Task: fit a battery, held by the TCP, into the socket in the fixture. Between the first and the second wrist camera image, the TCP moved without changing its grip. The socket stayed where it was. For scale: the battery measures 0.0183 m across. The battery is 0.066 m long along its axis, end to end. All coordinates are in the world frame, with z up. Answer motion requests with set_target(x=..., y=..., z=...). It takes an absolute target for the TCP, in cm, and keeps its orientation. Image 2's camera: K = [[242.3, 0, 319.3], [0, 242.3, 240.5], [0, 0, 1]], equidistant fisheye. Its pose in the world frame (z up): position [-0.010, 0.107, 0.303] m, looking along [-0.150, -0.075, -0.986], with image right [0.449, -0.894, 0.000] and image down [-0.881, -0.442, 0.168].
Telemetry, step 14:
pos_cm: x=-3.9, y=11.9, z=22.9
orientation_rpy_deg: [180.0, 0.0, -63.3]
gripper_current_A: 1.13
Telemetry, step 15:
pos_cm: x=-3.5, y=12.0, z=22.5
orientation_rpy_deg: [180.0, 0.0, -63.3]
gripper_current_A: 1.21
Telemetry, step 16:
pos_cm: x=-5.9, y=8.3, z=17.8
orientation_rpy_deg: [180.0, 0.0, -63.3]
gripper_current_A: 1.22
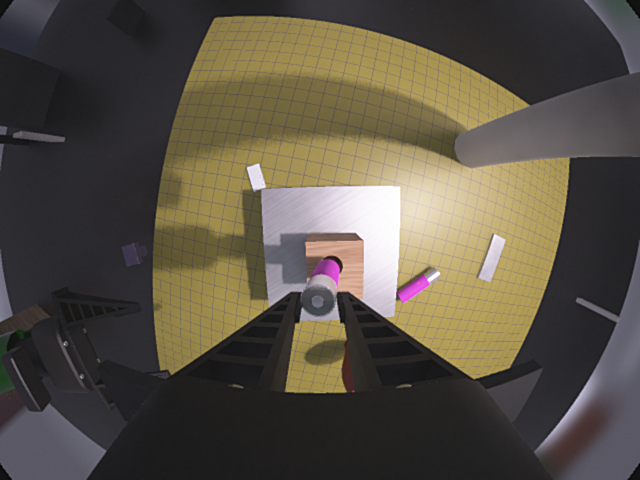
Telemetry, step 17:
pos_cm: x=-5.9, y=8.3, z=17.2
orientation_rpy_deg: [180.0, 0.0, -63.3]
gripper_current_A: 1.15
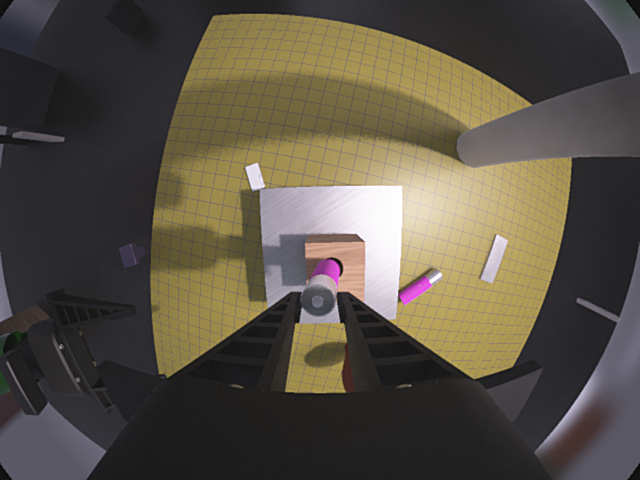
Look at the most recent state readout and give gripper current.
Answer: 1.15 A
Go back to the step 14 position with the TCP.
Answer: set_target(x=-3.9, y=11.9, z=22.9)
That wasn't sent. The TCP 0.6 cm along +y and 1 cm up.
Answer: set_target(x=-5.9, y=8.9, z=18.2)
